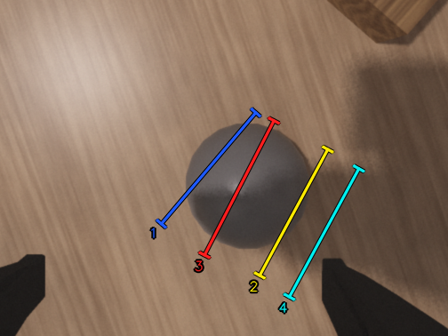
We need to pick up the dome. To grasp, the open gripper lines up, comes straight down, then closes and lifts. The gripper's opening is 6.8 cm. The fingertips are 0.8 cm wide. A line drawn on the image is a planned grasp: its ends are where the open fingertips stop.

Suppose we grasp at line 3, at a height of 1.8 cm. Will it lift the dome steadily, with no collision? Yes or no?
No
